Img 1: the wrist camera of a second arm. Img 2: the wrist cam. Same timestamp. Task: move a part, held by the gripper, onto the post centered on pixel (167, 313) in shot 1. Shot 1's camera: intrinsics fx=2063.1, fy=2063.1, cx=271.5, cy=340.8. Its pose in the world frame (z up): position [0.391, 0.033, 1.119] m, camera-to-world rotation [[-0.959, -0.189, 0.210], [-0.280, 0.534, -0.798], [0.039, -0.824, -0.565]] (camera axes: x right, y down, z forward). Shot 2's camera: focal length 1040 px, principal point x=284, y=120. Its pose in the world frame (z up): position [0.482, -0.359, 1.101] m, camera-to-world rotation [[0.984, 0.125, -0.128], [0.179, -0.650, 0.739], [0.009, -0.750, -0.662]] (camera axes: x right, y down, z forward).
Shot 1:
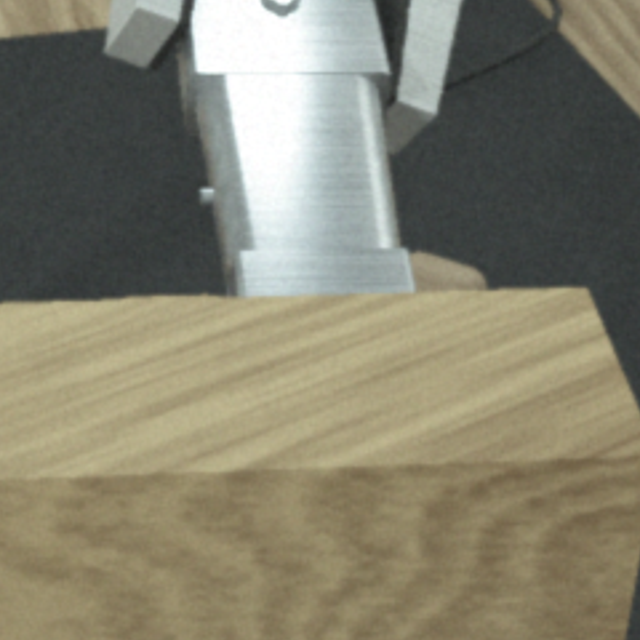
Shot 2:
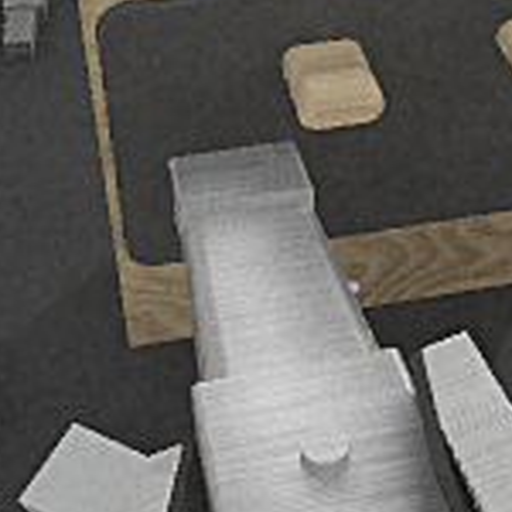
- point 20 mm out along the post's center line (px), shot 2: x=370, y=183
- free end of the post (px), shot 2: x=344, y=116
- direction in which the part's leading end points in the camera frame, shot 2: [-0.20, -0.50, 0.84]
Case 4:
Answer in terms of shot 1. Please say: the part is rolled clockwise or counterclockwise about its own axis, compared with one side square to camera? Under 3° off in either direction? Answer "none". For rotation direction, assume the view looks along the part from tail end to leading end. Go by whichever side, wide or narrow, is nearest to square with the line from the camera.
counterclockwise
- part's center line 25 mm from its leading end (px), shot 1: x=311, y=258
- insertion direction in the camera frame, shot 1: [0.11, 0.57, -0.82]
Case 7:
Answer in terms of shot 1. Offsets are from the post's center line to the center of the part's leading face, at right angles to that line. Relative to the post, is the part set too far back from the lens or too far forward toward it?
Too far back from the lens, 16.7 mm.
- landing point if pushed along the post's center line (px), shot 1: x=331, y=382
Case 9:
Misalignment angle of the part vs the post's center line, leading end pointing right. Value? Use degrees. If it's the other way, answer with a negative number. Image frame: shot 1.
-2
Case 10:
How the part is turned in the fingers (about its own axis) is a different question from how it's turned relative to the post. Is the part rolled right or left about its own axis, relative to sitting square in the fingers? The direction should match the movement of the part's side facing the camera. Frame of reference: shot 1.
left
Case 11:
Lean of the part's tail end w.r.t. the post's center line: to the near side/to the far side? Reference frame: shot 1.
near side
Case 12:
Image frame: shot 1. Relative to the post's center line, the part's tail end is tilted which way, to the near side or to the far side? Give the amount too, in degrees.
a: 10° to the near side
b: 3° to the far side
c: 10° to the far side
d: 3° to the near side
a
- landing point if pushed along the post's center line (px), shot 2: x=233, y=176
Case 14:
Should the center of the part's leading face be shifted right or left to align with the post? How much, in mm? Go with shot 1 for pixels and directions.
left, 21.3 mm
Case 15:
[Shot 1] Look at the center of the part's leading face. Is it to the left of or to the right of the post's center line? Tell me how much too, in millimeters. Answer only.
right, 21.3 mm
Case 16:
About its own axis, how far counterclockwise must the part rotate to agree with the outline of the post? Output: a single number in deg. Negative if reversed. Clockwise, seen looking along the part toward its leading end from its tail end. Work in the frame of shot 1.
-1
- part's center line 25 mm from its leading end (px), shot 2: x=256, y=253
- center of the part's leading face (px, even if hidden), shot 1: x=330, y=375
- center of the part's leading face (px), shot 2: x=234, y=182
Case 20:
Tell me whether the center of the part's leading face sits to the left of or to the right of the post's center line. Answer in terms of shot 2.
left
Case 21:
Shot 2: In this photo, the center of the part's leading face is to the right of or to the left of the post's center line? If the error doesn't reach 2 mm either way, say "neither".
left
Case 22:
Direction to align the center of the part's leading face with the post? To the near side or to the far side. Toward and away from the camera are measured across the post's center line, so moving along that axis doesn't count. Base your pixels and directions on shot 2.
near side
